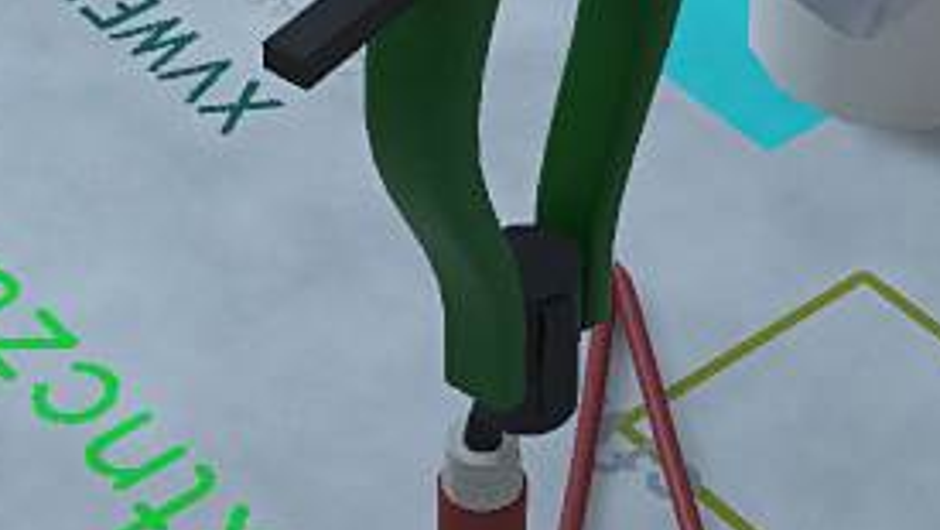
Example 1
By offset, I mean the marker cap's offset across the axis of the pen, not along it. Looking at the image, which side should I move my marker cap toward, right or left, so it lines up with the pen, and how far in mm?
Left, 7.6 mm

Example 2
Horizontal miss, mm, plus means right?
7.6 mm

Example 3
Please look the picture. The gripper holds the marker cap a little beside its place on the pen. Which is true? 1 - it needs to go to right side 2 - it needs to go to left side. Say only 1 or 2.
2

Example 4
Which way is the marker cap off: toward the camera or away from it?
Toward the camera, 5.1 mm.

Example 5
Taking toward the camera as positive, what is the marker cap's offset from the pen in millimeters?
5.1 mm
